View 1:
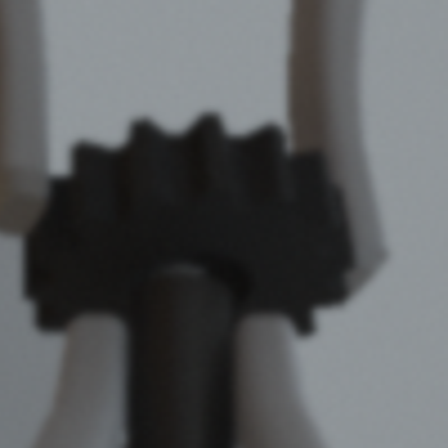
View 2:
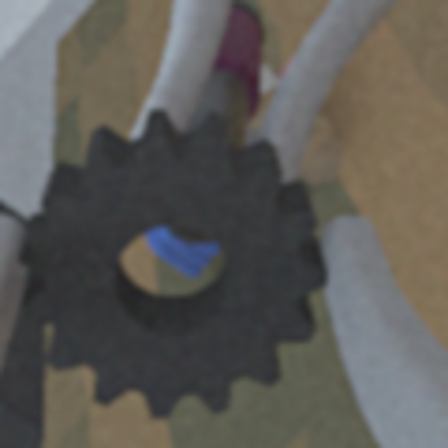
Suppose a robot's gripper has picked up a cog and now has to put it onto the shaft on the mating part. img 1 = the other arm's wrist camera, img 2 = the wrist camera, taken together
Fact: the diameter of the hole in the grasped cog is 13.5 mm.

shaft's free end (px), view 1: (180, 286)
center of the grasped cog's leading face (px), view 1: (190, 288)
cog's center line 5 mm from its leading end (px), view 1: (186, 249)
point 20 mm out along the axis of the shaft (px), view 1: (180, 138)
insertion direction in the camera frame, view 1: [0.00, 0.71, -0.70]
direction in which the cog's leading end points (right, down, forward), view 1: [0.08, 0.73, -0.68]
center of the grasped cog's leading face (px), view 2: (173, 245)
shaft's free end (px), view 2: (198, 212)
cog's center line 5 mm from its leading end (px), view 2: (173, 263)
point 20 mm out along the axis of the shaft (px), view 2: (186, 285)
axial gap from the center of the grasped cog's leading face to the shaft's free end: 2.6 mm
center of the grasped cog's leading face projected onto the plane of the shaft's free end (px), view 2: (175, 236)
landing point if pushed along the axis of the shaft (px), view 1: (190, 309)
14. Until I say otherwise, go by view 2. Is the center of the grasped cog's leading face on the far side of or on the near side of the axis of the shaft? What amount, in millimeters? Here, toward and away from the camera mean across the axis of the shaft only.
3.8 mm to the far side
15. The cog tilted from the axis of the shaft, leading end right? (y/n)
no
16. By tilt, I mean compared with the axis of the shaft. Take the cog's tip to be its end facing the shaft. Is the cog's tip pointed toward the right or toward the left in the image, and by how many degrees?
Toward the left, 5°
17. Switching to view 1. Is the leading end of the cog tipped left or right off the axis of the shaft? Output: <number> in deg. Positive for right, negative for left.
+4
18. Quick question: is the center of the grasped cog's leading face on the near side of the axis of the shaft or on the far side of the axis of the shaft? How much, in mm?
4.3 mm to the far side
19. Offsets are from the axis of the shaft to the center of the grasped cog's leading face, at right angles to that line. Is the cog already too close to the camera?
No
